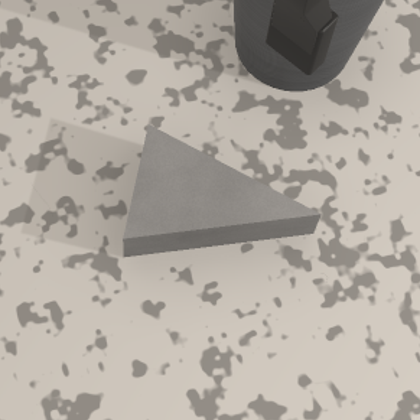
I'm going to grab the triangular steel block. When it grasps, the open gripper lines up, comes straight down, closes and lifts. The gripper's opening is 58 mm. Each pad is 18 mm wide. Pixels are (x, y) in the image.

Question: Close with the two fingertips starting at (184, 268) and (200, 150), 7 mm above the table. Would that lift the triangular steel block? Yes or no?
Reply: Yes
